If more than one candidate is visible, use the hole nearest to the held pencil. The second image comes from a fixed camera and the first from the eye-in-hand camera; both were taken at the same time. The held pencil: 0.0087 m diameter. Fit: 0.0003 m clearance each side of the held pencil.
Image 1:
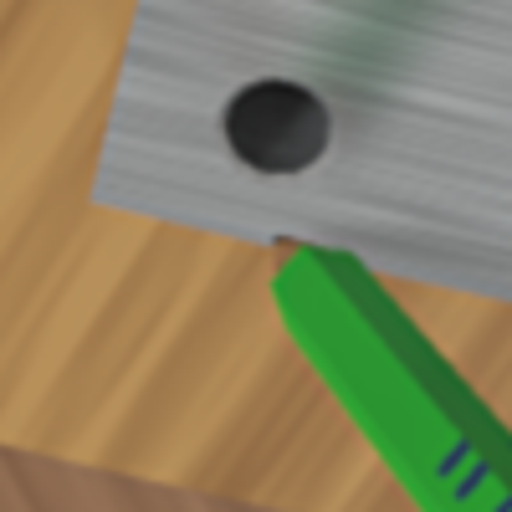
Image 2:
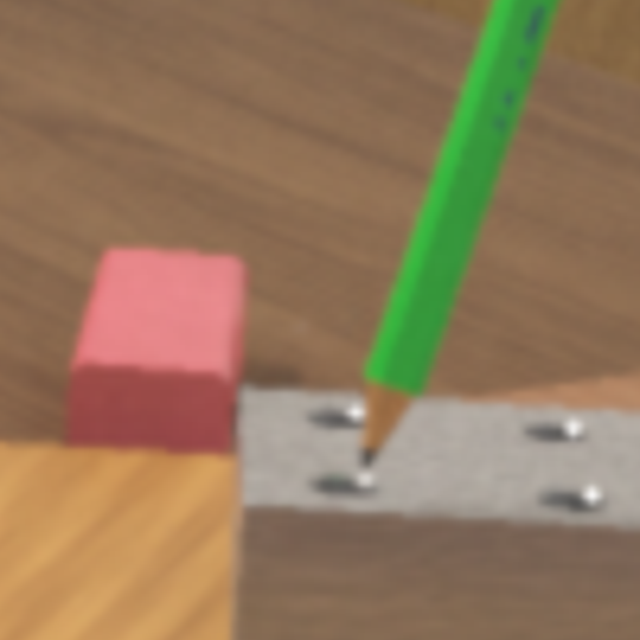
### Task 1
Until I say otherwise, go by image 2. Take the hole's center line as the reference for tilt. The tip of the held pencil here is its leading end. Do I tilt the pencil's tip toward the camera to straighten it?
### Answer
No.

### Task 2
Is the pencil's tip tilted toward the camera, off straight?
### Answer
Yes.

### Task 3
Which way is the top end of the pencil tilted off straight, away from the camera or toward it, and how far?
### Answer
Away from the camera, 14 degrees

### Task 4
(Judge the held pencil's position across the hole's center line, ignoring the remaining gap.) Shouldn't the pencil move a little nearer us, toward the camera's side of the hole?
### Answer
No

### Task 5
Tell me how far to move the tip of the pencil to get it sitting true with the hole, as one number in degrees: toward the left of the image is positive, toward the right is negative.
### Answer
-15°

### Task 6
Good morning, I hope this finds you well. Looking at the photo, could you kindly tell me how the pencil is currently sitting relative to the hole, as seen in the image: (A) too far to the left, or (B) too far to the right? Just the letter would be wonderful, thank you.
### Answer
B

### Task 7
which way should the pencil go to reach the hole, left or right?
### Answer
left
